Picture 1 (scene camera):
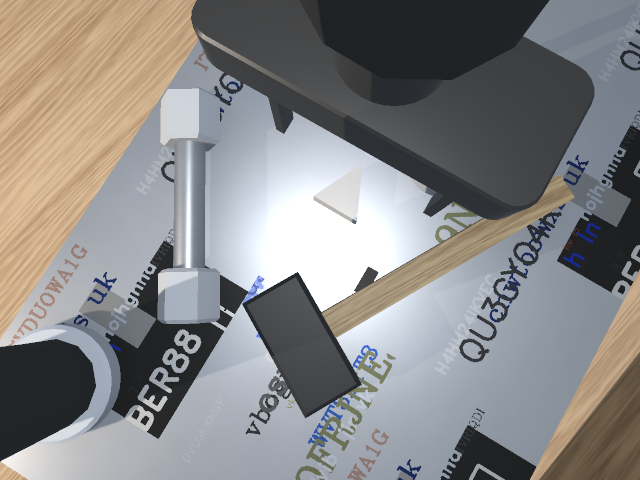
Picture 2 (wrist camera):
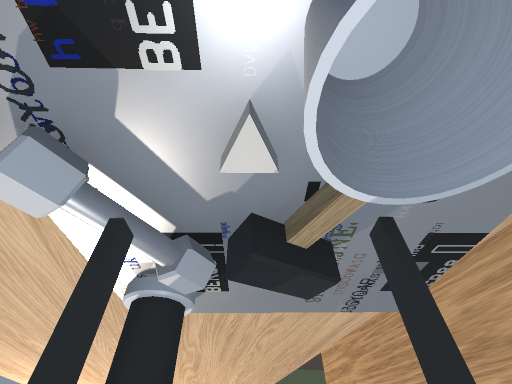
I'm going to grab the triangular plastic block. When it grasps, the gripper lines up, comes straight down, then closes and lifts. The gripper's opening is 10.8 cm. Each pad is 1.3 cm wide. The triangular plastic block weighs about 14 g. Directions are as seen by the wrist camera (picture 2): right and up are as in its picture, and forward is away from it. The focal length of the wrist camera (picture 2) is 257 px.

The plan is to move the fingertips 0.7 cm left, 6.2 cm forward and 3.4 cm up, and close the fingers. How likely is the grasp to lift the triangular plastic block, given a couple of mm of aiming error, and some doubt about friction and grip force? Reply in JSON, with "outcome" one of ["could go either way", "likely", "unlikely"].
{"outcome": "likely"}

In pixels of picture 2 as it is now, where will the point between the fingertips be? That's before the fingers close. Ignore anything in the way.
[244, 162]

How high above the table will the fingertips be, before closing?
1.1 cm
